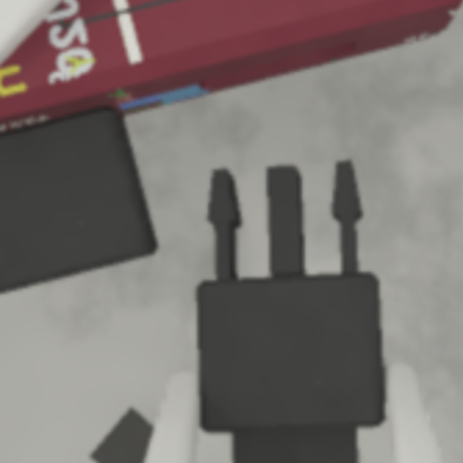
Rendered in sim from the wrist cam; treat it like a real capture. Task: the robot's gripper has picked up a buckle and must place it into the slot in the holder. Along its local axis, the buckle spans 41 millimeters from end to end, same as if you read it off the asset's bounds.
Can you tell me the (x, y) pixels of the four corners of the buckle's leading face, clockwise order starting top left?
[211, 169], [351, 159], [354, 170], [220, 179]

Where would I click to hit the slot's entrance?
[277, 66]

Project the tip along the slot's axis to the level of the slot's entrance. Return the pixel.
[258, 71]

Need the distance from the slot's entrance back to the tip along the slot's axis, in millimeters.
15.8 mm

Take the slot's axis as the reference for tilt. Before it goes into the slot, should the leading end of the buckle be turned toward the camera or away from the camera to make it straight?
toward

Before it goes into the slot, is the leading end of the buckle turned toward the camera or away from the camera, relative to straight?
away

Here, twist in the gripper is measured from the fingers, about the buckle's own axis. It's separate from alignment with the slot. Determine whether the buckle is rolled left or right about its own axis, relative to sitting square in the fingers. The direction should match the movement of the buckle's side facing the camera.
Left

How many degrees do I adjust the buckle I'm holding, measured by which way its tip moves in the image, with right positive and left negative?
-12°

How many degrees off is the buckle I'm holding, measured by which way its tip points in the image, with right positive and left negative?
12°

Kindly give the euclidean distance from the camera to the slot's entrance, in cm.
14.6 cm

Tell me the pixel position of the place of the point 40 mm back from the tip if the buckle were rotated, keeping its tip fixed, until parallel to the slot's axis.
[346, 412]

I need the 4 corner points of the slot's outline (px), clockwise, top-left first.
[196, 81], [356, 40], [353, 52], [201, 91]

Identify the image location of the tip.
[284, 169]

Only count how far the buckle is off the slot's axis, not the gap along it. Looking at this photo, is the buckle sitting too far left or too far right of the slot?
It's sitting too far left.

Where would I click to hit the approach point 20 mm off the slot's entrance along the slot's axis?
[308, 191]

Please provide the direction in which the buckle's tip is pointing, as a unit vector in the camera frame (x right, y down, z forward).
[-0.04, -1.00, 0.09]
